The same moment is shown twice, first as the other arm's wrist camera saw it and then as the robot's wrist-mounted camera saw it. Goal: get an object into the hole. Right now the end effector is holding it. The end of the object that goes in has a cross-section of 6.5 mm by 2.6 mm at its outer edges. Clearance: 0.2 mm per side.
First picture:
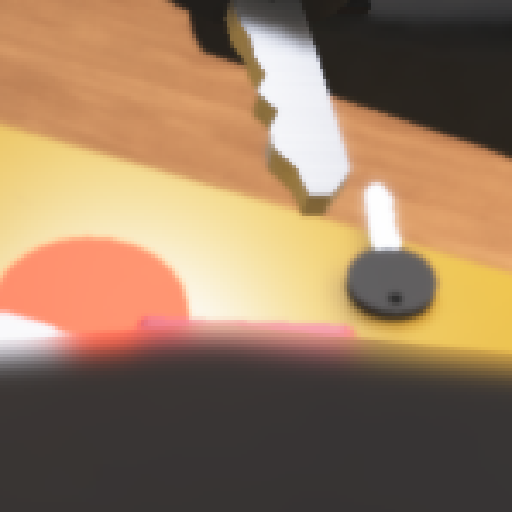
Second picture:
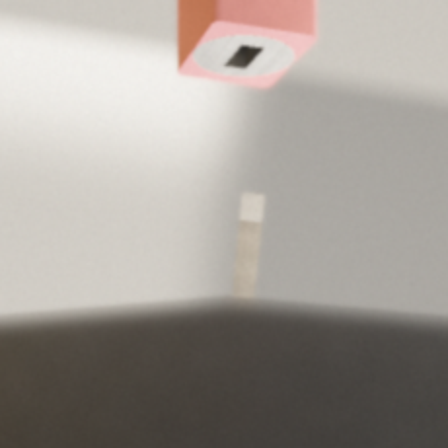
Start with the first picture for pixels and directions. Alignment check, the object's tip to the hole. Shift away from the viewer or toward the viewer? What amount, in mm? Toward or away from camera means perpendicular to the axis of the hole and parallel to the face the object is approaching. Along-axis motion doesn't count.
0.7 mm away

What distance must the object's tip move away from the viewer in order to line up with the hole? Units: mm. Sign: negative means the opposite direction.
+0.7

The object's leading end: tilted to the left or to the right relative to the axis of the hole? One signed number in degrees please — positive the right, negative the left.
+18

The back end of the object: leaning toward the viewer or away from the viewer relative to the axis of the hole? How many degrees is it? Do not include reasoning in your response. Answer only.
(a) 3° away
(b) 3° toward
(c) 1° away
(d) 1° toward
a

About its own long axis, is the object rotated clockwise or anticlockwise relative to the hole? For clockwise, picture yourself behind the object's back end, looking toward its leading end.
Anticlockwise

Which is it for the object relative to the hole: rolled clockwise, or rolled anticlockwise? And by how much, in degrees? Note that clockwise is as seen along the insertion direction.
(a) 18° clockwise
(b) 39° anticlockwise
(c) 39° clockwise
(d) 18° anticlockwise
d

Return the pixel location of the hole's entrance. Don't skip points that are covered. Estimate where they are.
x=252, y=372

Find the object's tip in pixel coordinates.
x=316, y=205

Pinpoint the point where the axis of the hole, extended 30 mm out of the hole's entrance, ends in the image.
x=297, y=98

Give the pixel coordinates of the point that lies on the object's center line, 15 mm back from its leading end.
x=282, y=81

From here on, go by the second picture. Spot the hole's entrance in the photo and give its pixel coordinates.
x=243, y=56

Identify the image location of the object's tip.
x=253, y=193

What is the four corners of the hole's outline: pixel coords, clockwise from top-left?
x=241, y=43, x=265, y=47, x=246, y=69, x=222, y=65

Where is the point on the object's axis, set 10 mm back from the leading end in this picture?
x=244, y=277

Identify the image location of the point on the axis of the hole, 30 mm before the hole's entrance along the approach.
x=242, y=301

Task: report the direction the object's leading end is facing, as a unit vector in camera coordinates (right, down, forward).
[0.10, -0.95, -0.30]

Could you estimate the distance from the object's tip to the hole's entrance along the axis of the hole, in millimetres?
17.5

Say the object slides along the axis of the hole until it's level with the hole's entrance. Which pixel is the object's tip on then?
x=253, y=47

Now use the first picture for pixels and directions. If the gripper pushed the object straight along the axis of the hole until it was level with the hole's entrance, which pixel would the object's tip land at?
x=291, y=372
